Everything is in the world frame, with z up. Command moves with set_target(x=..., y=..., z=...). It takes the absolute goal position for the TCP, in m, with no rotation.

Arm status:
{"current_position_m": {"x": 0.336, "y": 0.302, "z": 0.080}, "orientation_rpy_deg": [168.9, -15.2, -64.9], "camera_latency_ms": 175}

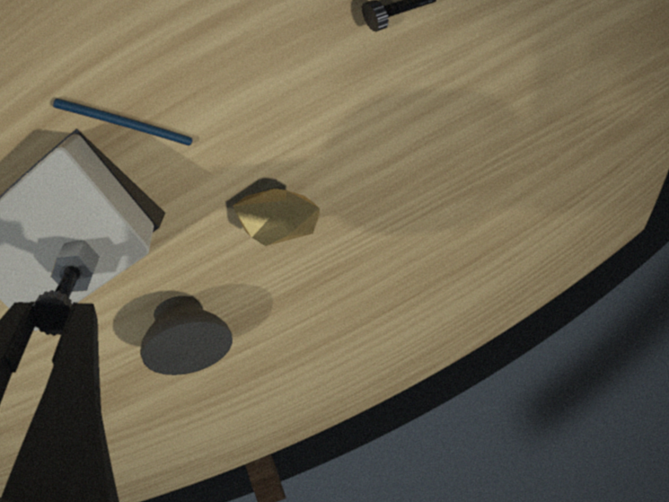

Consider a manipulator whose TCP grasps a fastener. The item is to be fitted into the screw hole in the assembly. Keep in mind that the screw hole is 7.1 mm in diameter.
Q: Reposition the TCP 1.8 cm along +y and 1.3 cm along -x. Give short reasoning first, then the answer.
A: Now at {"x": 0.336, "y": 0.302, "z": 0.080}
Move by {"x": -0.013, "y": 0.018, "z": 0.000}
x: 0.336 - 0.013 = 0.323
y: 0.302 + 0.018 = 0.320
z: 0.080 + 0.000 = 0.080
=> set_target(x=0.323, y=0.320, z=0.080)
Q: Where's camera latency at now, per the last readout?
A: 175 ms
